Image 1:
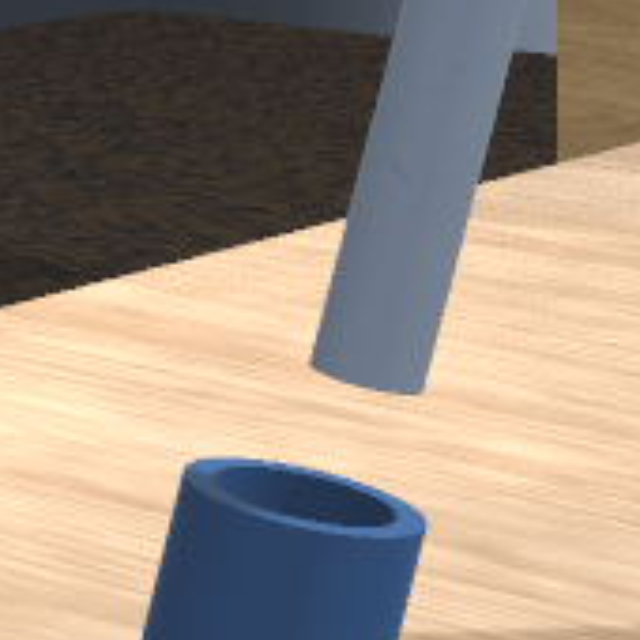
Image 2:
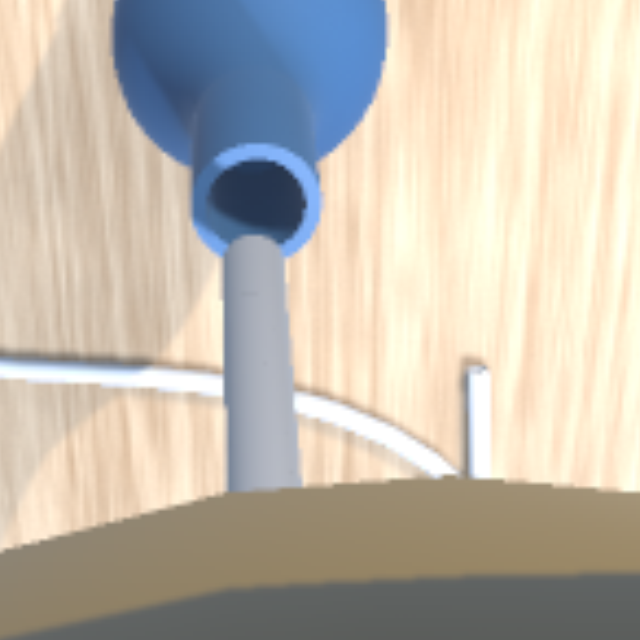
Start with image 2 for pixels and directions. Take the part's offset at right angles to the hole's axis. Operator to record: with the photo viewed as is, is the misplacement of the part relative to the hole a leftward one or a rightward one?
Leftward

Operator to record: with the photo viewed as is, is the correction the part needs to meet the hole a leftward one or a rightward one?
Rightward

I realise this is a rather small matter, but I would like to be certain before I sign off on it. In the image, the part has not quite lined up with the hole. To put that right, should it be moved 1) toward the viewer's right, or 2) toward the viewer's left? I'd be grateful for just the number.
1

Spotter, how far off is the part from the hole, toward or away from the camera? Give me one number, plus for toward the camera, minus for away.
-3.8 mm

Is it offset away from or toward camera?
Away
